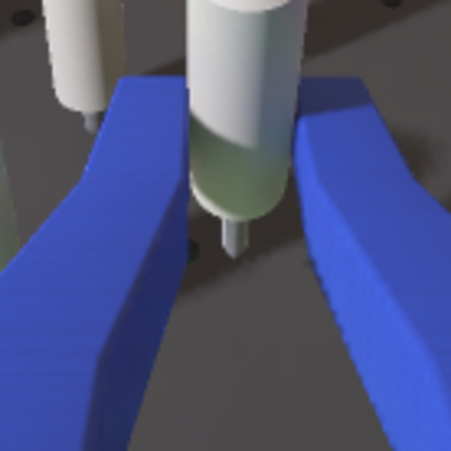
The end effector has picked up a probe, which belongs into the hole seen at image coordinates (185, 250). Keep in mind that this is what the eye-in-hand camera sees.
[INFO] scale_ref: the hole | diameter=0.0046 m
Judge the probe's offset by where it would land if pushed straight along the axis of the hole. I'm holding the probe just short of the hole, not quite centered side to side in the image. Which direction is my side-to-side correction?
Leftward.
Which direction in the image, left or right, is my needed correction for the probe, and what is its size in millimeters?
Left, 7.0 mm
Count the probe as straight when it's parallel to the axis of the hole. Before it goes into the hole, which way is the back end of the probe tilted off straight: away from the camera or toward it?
The back end is tilted 13° toward the camera.
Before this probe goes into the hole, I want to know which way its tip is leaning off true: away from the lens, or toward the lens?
Away from the lens
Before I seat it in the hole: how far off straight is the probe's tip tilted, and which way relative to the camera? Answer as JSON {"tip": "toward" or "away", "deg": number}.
{"tip": "away", "deg": 13}
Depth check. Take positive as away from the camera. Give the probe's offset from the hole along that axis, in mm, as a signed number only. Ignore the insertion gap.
-8.3
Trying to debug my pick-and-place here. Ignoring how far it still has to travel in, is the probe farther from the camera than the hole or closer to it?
Closer
